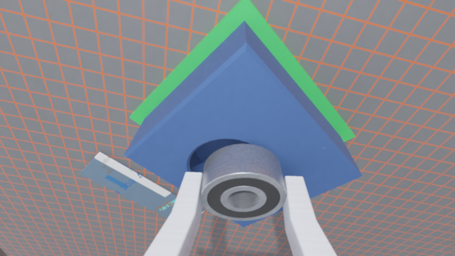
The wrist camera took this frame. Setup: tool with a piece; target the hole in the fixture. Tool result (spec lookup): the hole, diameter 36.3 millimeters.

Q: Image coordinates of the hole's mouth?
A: (227, 169)
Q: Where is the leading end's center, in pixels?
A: (241, 171)
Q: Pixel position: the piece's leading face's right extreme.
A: (280, 171)
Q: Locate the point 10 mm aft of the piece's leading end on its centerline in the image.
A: (242, 189)
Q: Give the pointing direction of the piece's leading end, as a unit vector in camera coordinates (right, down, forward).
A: [0.01, -0.65, 0.76]
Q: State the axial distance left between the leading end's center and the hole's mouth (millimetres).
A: 1
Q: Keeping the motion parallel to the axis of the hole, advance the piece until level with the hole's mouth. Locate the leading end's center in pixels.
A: (241, 169)
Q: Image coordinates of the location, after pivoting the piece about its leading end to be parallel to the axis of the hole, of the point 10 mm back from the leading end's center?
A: (242, 189)
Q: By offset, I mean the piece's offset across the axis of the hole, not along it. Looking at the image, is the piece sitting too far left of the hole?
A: No
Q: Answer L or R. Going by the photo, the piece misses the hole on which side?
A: R
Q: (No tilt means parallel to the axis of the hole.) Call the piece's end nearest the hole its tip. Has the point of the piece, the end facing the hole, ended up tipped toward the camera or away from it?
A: Toward the camera
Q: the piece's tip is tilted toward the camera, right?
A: yes
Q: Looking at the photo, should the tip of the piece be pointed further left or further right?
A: It should be pointed further right.
